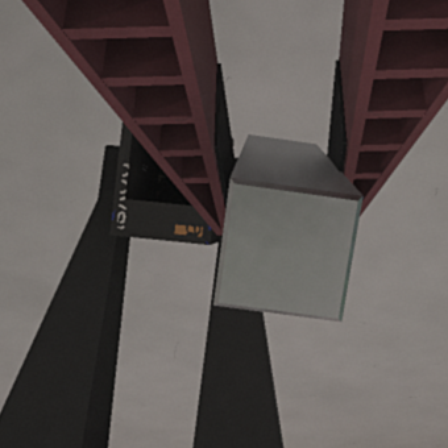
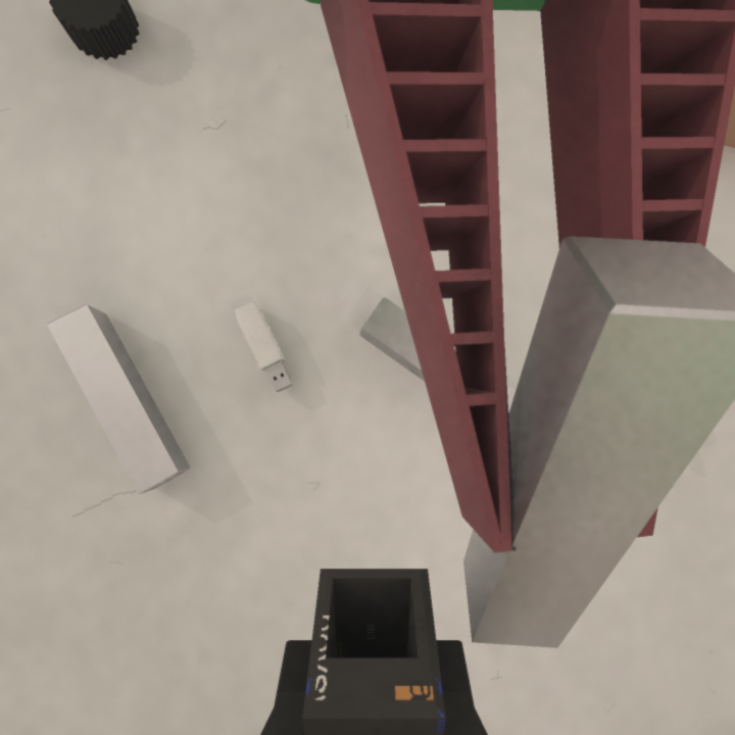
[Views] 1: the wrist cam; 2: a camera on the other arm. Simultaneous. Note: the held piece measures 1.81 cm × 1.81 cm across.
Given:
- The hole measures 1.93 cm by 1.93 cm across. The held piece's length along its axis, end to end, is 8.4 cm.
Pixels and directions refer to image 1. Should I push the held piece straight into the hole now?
Not yet. Tilt the held piece's tail end 11.7 deg toward the top of the picture, pivoting on its tip. Turn it 2.4 deg anticlockwise, as seen from its tail end. Shift the held piece 31 mm to the left and 2 mm toward the top of the picture. Then push it straight in.
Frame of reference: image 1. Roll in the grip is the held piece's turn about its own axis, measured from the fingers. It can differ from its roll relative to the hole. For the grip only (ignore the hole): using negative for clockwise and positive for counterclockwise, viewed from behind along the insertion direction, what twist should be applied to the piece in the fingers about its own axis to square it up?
9.8°
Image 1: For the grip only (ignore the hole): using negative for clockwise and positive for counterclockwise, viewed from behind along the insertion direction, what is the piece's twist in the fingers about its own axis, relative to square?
-9.8°
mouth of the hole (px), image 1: [164, 167]
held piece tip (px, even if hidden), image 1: [277, 172]
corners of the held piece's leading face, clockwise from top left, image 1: [250, 137], [313, 146], [303, 207], [242, 199]
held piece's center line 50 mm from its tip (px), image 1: [281, 207]
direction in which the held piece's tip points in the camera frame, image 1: [-0.01, -0.17, 0.99]
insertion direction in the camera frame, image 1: [0.00, 0.03, 1.00]
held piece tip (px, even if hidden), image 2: [506, 603]
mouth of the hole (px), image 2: [371, 615]
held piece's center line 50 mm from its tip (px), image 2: [574, 460]
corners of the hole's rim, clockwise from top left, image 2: [332, 578], [411, 578], [417, 658], [325, 658]
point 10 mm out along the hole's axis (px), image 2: [371, 585]
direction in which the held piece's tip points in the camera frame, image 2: [-0.04, 0.78, 0.63]
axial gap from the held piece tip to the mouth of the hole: 2 mm
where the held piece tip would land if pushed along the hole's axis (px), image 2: [505, 609]
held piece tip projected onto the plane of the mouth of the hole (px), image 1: [277, 173]
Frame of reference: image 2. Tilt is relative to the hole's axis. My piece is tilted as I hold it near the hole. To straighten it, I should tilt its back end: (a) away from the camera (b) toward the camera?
a
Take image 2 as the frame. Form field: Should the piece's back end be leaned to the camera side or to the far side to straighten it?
The back end should be leaned 10.8° to the far side.
